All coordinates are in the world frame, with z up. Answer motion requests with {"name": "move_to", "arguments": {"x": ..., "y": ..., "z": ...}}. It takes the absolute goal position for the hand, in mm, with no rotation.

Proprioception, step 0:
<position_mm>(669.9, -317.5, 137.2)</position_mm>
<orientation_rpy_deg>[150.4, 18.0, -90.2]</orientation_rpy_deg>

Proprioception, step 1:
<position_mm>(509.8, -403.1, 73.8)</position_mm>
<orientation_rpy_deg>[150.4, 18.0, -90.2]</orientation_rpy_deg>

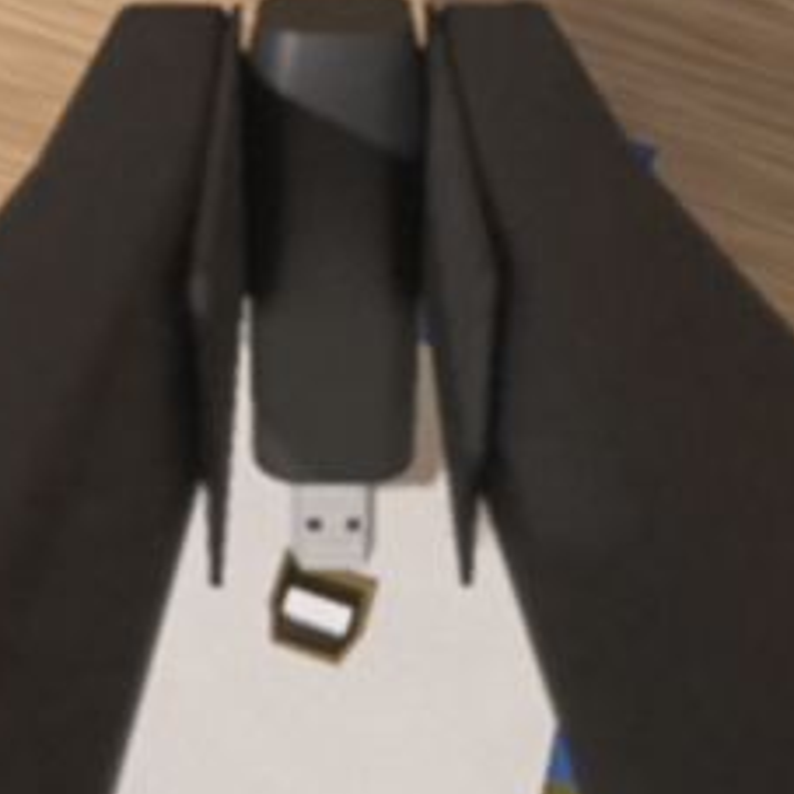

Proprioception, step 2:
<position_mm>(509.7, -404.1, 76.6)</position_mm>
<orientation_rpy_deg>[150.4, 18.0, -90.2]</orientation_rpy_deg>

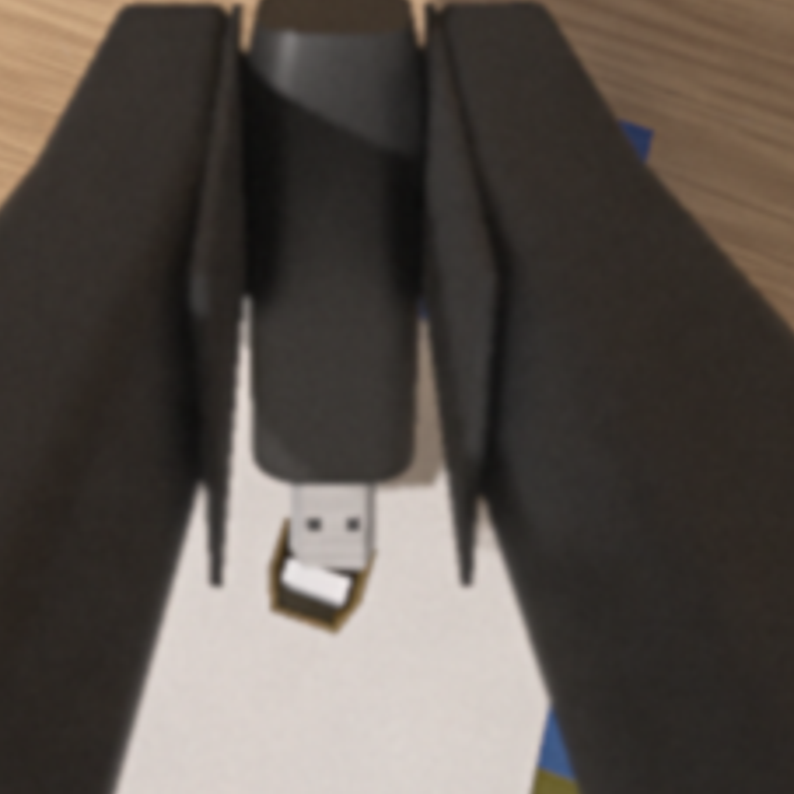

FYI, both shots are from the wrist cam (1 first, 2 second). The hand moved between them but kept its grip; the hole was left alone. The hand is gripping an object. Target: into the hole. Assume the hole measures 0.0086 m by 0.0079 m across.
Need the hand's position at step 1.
(509.8, -403.1, 73.8)
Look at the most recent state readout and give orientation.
[150.4, 18.0, -90.2]
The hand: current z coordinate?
76.6
